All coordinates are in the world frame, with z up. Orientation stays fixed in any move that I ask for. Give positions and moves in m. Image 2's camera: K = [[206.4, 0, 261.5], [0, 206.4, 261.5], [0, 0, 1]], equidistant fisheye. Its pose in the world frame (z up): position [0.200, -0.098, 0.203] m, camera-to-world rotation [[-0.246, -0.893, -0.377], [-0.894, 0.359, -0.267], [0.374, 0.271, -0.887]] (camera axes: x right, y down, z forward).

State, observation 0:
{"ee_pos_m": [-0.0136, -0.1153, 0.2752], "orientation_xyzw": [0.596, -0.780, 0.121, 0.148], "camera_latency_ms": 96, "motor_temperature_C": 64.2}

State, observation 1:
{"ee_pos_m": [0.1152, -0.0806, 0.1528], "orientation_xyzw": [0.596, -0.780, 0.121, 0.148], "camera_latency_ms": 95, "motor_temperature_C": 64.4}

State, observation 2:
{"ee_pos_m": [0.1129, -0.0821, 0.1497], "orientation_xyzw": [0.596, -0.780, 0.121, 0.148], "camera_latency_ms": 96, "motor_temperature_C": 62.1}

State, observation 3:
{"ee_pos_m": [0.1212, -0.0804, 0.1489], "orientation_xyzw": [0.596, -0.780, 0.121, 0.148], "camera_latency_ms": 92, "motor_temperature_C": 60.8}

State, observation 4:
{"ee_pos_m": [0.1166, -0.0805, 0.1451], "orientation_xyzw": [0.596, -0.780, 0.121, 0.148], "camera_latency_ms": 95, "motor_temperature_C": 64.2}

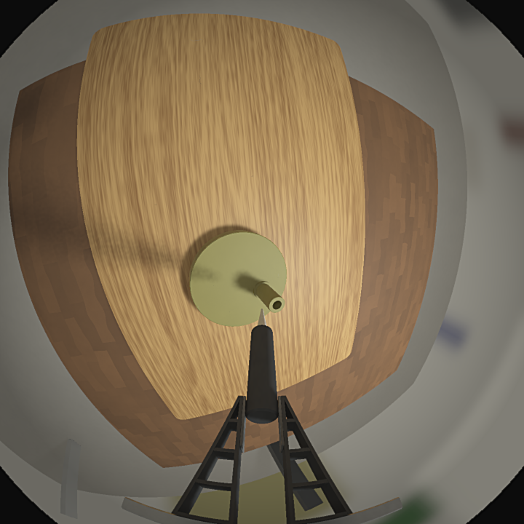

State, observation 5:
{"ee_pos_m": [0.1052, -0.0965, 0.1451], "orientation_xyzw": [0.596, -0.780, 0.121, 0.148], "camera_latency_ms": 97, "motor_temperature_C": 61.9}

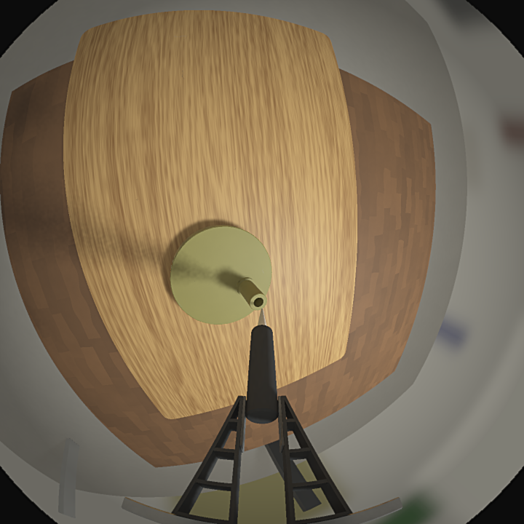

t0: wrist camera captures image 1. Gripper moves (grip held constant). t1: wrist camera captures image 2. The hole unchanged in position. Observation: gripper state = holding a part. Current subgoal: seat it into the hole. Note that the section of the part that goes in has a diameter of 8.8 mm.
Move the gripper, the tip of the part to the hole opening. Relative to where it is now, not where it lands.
[0.0030, -0.0007, -0.0076]
